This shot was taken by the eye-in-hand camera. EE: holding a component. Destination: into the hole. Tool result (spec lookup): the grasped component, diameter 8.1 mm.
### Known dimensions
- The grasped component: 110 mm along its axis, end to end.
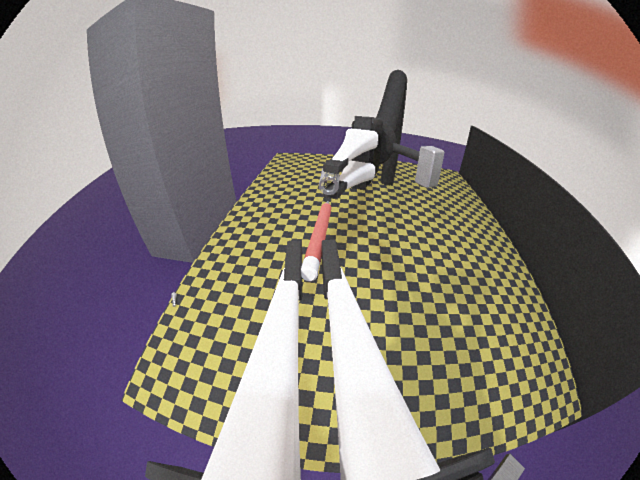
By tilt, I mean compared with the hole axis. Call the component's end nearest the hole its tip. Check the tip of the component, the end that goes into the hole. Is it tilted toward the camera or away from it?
Away from it

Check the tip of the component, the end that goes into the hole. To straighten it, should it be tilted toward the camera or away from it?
Toward the camera

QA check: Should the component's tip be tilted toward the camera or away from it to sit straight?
The tip should be tilted 8° toward the camera.

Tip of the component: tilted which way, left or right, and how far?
3° to the right

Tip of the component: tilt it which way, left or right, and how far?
3° to the left

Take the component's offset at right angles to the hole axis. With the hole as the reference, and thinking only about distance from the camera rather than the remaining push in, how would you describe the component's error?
Further from the camera than the target
